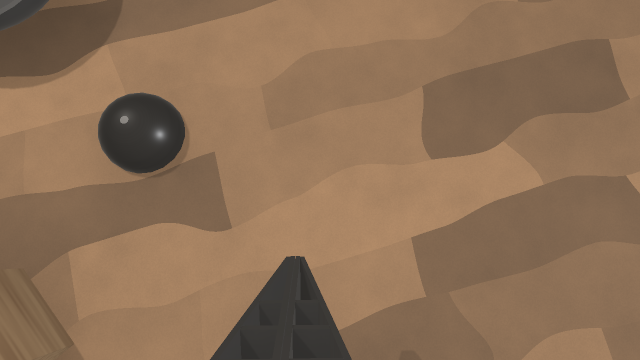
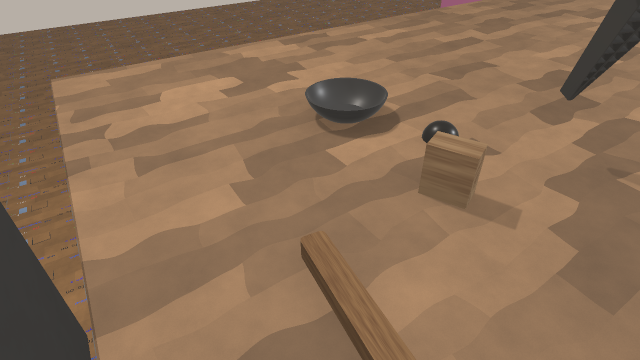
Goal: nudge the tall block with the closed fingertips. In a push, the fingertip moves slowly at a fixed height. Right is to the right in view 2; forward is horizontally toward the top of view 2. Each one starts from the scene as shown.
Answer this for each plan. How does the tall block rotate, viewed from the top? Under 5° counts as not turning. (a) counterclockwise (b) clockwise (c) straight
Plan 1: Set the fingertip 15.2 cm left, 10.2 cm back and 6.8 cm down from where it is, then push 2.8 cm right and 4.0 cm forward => a
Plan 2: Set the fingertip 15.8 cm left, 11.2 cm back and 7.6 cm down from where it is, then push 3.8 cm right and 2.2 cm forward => a
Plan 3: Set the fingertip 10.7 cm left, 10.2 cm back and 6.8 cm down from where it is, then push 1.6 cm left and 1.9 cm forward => c
